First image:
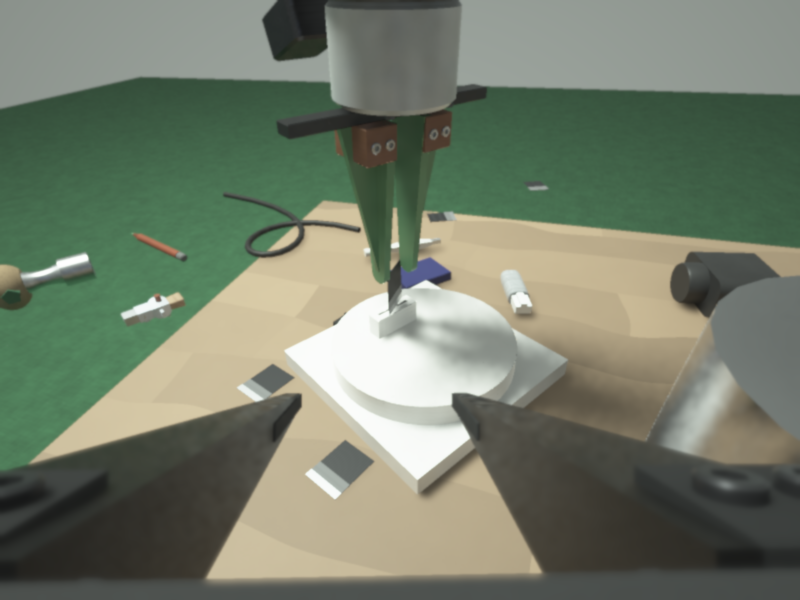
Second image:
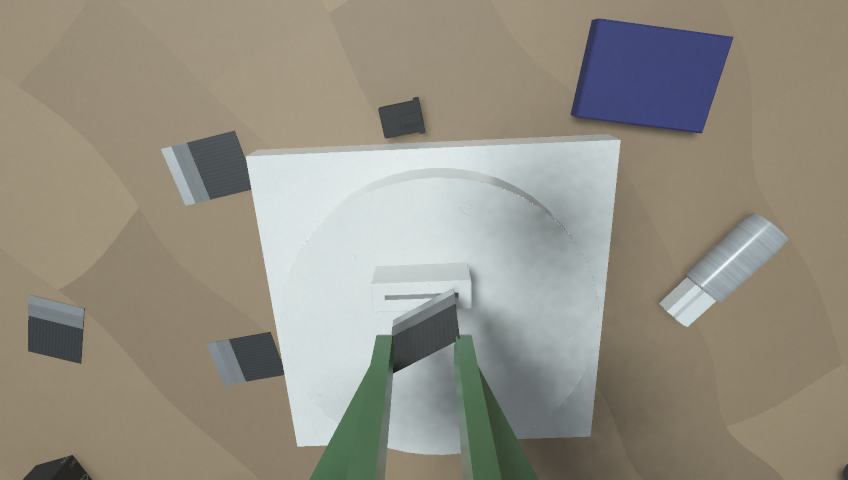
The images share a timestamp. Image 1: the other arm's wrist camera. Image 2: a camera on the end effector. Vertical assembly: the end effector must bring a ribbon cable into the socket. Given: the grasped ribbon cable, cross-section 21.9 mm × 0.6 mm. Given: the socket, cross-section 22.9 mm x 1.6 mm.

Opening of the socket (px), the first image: (392,307)
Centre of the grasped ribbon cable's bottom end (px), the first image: (395,306)
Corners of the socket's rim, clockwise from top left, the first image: (377,314), (405,299), (407,300), (379,315)
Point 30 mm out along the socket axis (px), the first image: (391,265)
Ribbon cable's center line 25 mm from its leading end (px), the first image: (394,271)
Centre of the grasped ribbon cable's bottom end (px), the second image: (423,304)
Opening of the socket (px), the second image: (421,297)
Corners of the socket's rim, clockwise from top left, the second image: (384,296), (458,293), (458,297), (385,300)
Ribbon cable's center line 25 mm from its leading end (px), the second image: (422,350)
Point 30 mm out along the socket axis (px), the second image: (420,352)
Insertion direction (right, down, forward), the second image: [0.00, -0.36, 0.93]
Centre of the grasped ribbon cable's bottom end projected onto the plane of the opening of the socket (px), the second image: (423,302)
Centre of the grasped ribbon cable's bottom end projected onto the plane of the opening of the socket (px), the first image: (395,308)

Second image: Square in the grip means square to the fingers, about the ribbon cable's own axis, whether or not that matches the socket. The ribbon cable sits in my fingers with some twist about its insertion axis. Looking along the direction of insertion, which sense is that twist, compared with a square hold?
Counterclockwise

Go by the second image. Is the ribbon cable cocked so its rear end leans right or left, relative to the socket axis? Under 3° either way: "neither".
neither

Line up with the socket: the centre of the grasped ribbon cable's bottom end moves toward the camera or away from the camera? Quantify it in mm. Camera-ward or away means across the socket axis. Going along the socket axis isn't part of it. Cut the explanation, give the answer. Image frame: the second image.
Toward, 2 mm

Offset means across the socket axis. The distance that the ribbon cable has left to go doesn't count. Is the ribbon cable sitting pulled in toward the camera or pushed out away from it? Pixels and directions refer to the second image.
Pushed out away from the camera, 2 mm.

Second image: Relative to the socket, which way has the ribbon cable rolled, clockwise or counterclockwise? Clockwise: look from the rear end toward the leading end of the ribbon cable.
Counterclockwise

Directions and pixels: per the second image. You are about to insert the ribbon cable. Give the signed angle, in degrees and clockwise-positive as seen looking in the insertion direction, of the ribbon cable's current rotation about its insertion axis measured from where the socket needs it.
-29°

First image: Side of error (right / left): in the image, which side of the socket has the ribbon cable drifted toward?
Right

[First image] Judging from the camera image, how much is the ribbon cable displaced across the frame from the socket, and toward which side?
2 mm toward the right
